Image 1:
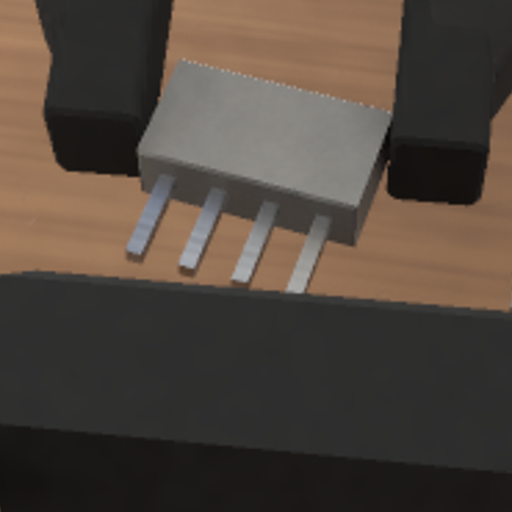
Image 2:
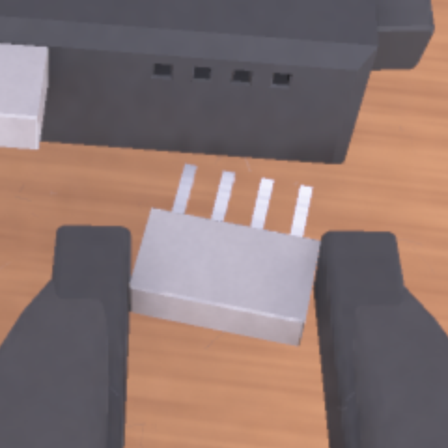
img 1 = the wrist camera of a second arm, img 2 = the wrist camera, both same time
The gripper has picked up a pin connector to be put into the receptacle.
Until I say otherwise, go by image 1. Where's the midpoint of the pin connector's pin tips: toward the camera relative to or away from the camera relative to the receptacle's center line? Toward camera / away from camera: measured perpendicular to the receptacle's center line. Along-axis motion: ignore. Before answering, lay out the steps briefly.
Image 1: leading end at x=212, y=278, receptacle at x=240, y=307
Image 2: leading end at x=247, y=179, receptacle at x=221, y=76
Let g be the gap along the axis, d the offset away from image 1's camera, and s the offset to the right in image 1
s ≈ -2.8 mm
In image 1 it looks 2.1 mm out along the axis: 0.84 g - 0.54 d - 0.01 s = 2.1
In image 2 it looks 13.2 mm out along the axis: 0.72 g + 0.7 d + 0.07 s = 13.2
Solving: g = 8.9 mm, d = 10.0 mm
Final answer: away
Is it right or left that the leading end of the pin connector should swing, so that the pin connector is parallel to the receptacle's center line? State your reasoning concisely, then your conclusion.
Leading end at x=212, y=278
20 mm back along its center line: x=281, y=117
If it were straight, that would be at x=245, y=106
The difference has a component of 37.5 px right
At about 10.48 px/mm, that's 37.5 / 10.48 = 3.6 mm
Its tail end leans asin(3.6 / 20) = 10° that way, so its leading end points left
Final answer: right
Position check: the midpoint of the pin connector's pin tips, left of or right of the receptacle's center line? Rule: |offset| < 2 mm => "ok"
left
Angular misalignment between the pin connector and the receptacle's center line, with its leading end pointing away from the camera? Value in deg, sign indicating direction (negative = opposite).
-1
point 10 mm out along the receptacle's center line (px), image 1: x=257, y=210
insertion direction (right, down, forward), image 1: [-0.13, 0.88, -0.46]
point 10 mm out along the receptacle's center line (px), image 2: x=220, y=134
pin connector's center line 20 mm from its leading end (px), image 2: x=217, y=306
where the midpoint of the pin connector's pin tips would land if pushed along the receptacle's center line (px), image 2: x=248, y=127
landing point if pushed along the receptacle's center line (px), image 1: x=196, y=362
